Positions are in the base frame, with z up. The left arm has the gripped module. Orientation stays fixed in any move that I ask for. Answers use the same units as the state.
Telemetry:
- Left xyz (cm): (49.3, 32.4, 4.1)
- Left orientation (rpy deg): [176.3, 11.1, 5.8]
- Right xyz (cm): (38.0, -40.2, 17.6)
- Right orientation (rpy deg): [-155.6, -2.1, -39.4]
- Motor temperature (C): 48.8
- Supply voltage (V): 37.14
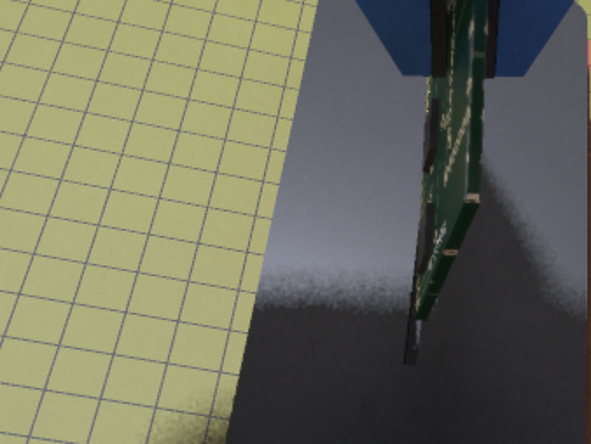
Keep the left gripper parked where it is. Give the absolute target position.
(49.3, 32.4, 4.1)
